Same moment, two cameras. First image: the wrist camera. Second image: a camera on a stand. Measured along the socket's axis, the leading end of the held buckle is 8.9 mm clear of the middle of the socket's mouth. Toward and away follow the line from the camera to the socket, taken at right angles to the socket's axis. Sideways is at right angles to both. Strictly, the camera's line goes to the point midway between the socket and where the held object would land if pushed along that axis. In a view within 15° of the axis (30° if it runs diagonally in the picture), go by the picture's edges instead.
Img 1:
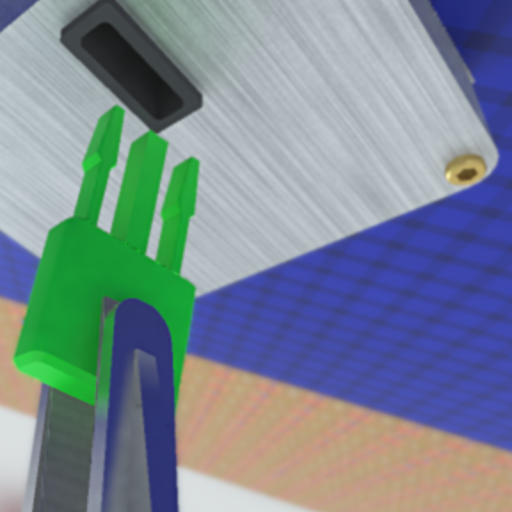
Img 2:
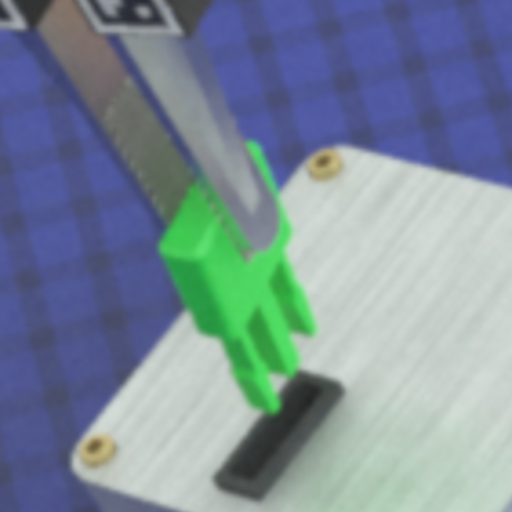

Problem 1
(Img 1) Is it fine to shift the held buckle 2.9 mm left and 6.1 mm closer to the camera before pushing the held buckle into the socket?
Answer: Not yet. Swing the held buckle's tail end 9 degrees right and 7 degrees closer to the camera, pivoting on its leading end. Roll it 12 degrees clockwise, as seen from its tail end. Then make that move, and push it straight in.
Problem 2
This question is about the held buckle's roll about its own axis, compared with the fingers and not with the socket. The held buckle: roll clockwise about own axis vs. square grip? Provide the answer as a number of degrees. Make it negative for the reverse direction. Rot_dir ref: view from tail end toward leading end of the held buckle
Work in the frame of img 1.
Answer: 0
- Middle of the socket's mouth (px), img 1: (133, 74)
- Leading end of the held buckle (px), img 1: (150, 140)
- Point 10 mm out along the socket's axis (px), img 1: (131, 115)
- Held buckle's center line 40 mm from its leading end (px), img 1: (100, 366)
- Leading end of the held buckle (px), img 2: (283, 367)
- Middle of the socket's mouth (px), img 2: (276, 430)
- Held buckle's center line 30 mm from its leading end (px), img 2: (233, 252)
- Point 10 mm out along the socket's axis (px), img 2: (250, 390)
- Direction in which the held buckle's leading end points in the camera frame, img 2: [0.13, 0.54, 0.83]
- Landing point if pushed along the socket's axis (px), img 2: (306, 403)
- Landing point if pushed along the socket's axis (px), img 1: (150, 104)
